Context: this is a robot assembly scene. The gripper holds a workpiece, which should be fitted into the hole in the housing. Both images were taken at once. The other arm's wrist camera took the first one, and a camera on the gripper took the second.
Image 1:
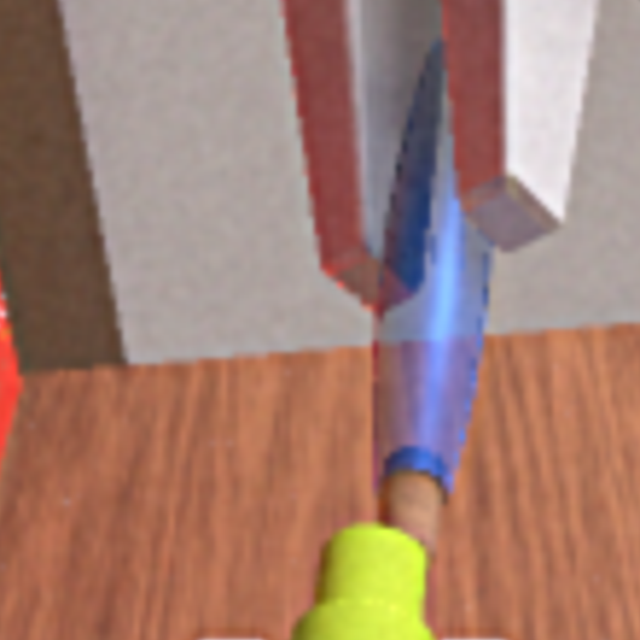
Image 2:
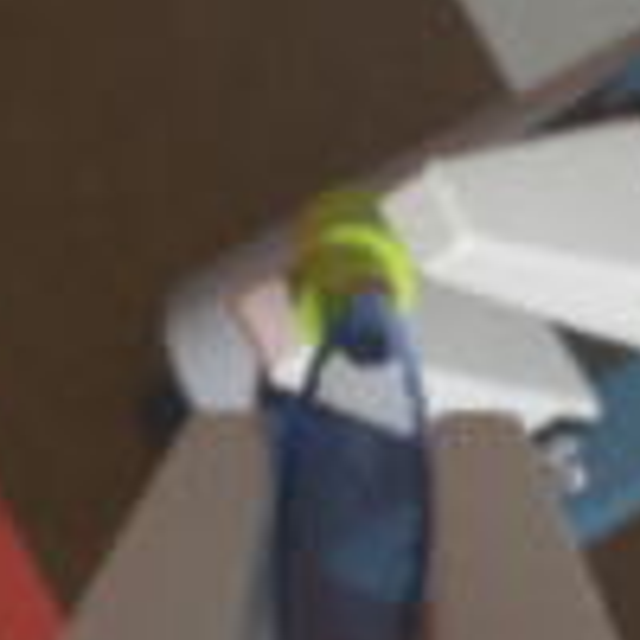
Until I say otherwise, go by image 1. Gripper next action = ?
Shift the workpiece 2.7 mm left. Then slide it straight in.
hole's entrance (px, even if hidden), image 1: [373, 559]
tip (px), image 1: [403, 558]
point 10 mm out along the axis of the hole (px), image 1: [384, 471]
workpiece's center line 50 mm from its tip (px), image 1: [445, 184]
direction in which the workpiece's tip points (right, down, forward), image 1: [-0.09, 0.68, -0.73]
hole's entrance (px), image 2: [346, 315]
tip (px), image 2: [371, 302]
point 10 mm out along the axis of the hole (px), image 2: [342, 351]
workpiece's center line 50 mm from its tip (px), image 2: [352, 530]
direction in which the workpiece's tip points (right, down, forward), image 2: [0.02, -0.14, 0.99]
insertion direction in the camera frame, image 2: [0.02, -0.14, 0.99]
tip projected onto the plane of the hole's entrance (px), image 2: [371, 301]
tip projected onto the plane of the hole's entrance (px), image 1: [403, 559]
